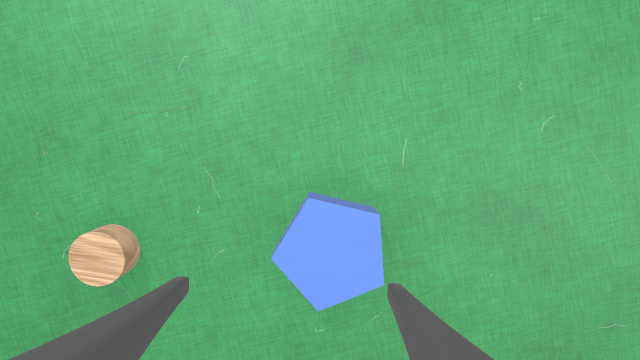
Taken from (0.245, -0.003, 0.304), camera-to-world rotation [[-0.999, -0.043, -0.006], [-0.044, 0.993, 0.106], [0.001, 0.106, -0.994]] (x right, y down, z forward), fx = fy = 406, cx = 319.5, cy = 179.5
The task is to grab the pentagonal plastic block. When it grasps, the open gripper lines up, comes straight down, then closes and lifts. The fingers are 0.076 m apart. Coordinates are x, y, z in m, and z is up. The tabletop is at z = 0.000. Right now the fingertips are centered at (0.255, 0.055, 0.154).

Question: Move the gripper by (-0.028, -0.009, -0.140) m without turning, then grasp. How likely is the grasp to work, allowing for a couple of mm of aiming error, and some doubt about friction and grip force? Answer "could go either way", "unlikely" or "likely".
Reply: could go either way

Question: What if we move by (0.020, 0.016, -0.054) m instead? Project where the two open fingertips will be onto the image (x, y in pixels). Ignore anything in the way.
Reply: (184, 275) and (330, 280)

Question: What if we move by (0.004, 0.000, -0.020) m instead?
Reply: (194, 267) and (370, 272)

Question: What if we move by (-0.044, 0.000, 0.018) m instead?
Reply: (302, 308) and (525, 315)
